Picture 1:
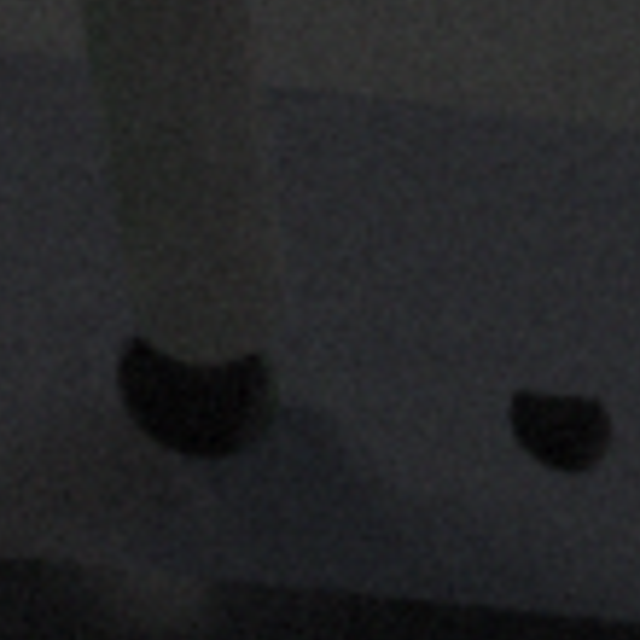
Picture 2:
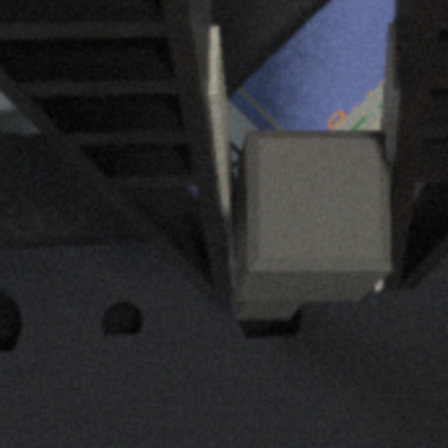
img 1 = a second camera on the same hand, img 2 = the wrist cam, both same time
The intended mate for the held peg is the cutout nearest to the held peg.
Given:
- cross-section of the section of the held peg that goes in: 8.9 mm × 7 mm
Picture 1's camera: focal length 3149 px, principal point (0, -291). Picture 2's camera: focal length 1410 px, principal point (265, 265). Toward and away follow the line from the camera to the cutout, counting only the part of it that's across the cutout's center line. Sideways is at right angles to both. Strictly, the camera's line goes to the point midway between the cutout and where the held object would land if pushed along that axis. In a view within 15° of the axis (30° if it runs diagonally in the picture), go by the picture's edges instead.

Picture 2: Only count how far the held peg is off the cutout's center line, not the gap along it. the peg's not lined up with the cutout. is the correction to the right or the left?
to the left

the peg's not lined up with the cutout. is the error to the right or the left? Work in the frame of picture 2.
to the right

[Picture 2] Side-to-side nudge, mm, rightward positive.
-1.6 mm

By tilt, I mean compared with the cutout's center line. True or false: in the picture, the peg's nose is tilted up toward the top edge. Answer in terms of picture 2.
True

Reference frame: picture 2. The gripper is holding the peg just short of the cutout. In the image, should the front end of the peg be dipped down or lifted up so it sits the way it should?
down

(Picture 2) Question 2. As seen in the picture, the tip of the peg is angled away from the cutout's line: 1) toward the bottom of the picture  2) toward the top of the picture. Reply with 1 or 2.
2

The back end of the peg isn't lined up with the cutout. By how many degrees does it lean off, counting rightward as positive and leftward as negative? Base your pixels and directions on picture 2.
+18.0°

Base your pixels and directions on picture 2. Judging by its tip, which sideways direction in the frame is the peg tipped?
Left

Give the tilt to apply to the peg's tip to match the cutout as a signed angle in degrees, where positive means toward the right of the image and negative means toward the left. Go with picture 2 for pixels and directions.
+18.0°
